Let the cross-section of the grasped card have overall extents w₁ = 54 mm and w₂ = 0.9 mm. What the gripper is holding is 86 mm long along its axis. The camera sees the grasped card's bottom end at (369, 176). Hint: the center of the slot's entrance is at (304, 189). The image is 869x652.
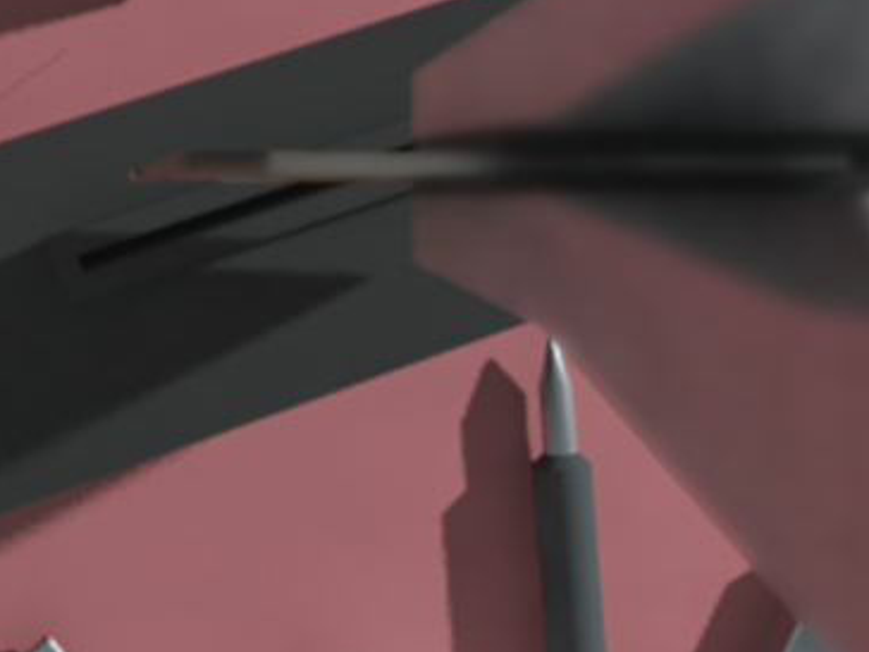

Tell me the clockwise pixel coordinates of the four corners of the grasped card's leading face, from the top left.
(143, 171), (587, 172), (587, 180), (143, 179)
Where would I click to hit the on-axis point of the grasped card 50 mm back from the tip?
(499, 171)
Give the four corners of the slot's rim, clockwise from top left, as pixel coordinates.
(77, 254), (513, 108), (519, 126), (83, 274)
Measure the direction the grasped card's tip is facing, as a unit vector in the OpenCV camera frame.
[-0.12, -0.01, 0.99]
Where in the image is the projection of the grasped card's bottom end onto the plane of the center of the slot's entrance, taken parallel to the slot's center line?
(354, 177)
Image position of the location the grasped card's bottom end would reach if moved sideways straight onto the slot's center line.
(317, 188)
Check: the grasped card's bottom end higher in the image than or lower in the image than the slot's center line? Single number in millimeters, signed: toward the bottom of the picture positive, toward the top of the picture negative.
-1.4
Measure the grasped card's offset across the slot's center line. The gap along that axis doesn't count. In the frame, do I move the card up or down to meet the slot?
down
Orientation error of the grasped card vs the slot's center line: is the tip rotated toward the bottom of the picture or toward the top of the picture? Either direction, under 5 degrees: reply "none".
none
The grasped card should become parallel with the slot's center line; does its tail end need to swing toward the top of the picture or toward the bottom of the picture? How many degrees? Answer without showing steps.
Up, 0.4 degrees
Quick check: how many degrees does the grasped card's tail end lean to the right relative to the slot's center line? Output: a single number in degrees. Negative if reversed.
-2.5
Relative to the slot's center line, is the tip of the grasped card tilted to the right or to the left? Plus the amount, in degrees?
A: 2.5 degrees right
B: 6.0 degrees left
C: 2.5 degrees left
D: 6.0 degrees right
A
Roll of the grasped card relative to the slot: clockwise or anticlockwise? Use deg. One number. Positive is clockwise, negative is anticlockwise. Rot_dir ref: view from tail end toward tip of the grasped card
18.3
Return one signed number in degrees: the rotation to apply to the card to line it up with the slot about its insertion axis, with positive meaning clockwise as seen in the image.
-18.3
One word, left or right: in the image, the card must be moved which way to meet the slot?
left
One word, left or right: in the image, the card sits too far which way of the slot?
right
